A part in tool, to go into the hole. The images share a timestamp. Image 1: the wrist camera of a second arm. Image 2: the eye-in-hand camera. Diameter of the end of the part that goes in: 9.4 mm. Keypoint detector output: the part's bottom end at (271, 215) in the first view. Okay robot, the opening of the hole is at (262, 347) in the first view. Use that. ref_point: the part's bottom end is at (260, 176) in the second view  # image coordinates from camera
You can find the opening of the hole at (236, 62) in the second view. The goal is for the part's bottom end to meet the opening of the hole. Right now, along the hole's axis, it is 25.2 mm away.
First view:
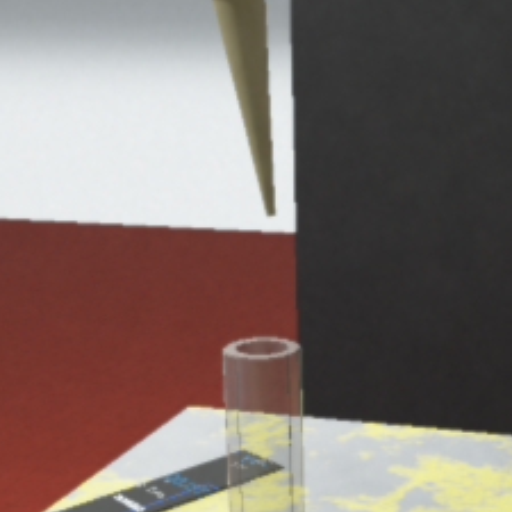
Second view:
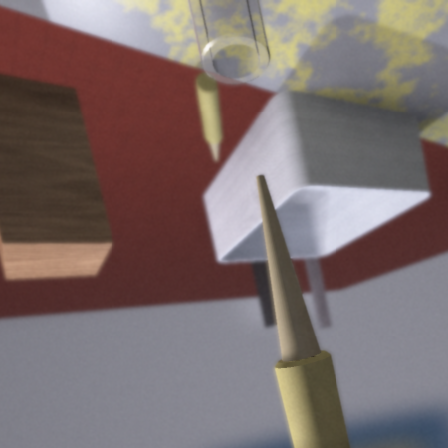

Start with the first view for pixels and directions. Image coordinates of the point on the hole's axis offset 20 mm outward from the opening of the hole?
(258, 244)

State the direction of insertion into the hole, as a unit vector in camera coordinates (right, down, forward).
[-0.01, 0.97, 0.25]

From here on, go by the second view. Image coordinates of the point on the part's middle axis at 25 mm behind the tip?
(287, 293)

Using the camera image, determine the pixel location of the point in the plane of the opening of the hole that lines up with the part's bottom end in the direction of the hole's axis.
(234, 53)

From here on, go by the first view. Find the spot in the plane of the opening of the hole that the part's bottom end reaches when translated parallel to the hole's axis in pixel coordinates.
(274, 346)

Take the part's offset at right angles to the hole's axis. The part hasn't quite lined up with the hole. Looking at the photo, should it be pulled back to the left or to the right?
It should be pulled back to the left.

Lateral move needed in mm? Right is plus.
-2 mm

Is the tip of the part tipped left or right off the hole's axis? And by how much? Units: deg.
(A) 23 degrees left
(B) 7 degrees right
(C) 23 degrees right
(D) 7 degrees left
B

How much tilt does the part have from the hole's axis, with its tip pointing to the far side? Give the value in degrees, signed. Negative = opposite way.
+3

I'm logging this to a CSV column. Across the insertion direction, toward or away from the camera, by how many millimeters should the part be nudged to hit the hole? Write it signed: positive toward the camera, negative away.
1
